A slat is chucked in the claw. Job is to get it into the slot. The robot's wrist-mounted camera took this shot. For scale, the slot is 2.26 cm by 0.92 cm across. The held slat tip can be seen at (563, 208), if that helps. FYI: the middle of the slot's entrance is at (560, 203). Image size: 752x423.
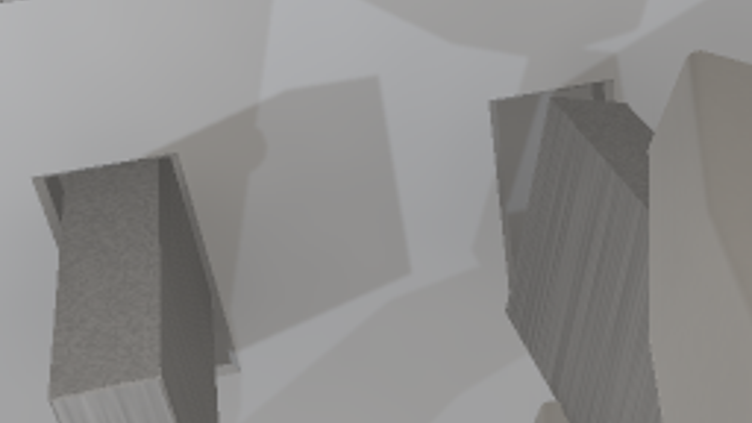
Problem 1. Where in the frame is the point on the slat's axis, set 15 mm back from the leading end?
(625, 291)

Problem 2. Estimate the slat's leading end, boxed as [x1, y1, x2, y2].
[504, 95, 625, 311]

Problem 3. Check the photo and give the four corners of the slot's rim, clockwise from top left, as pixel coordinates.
(497, 105), (606, 87), (614, 288), (518, 308)

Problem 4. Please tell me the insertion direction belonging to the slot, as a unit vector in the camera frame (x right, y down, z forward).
[-0.31, -0.59, 0.74]

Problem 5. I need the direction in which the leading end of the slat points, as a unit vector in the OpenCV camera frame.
[-0.40, -0.42, 0.81]

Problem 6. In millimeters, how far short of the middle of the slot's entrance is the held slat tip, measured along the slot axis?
2.2 mm

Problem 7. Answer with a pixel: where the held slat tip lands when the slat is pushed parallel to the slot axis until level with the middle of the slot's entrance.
(557, 193)

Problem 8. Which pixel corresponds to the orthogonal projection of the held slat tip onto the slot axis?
(565, 218)

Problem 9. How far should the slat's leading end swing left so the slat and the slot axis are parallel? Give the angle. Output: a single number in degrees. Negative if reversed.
-8.0

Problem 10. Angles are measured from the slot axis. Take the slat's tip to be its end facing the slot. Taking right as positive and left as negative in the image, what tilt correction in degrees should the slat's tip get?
8.0°

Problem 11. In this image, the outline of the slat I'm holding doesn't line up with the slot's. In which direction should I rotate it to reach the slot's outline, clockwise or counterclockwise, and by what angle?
Counterclockwise, 18.1°.

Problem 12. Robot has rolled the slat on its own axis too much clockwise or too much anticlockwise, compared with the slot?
clockwise

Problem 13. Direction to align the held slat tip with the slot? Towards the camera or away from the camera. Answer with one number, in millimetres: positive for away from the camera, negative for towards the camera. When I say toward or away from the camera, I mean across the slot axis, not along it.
1.2

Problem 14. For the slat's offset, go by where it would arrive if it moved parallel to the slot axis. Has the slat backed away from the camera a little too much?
No

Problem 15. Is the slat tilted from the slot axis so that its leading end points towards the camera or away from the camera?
Away

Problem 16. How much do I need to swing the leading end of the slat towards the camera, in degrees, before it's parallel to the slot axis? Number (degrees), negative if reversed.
8.4
